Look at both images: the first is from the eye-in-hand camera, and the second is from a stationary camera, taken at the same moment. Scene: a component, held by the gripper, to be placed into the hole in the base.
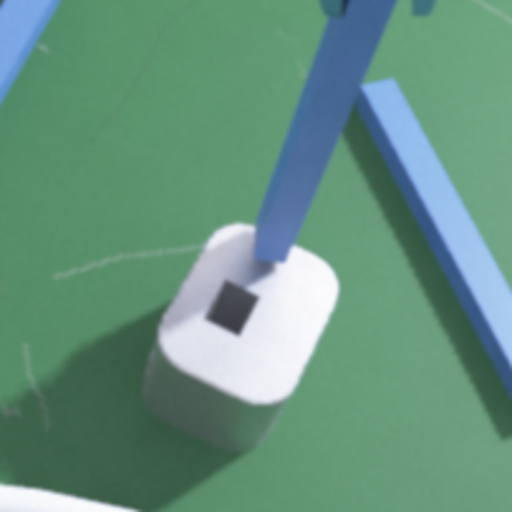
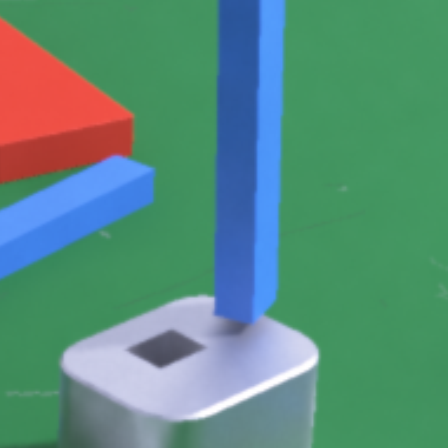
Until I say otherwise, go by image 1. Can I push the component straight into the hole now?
Not yet. Swing the component's top 2° away from the camera, pivoting on its leading end. Twist it 21° clockwise, as seen from its top. Shift the component 2 mm left and 14 mm toward the camera. Then push it straight in.

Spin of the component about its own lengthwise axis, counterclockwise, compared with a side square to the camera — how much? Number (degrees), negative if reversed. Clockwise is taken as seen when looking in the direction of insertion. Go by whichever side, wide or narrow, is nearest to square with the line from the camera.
+15

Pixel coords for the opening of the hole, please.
(232, 307)

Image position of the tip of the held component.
(270, 242)

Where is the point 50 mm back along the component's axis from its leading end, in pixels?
(342, 58)

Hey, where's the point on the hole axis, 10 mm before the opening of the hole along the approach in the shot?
(244, 277)

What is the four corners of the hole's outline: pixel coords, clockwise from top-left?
(225, 278), (261, 296), (239, 337), (202, 319)

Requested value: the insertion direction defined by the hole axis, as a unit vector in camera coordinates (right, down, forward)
[-0.28, 0.51, 0.81]

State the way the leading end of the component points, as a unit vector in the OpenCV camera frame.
[-0.26, 0.48, 0.84]

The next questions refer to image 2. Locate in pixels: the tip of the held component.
(245, 307)

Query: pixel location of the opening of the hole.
(166, 348)

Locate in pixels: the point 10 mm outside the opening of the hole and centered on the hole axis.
(169, 277)

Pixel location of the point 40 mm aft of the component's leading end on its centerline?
(251, 17)

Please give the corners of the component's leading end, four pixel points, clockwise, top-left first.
(237, 289), (276, 298), (253, 324), (213, 315)

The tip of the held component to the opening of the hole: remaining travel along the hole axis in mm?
1 mm

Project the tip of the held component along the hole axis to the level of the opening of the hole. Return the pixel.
(244, 316)

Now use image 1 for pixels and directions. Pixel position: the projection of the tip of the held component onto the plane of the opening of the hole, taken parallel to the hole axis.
(268, 246)

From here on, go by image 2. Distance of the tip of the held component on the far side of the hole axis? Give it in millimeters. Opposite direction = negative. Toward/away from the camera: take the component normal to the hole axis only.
+10

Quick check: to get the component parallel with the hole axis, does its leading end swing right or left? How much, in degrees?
left, 2°
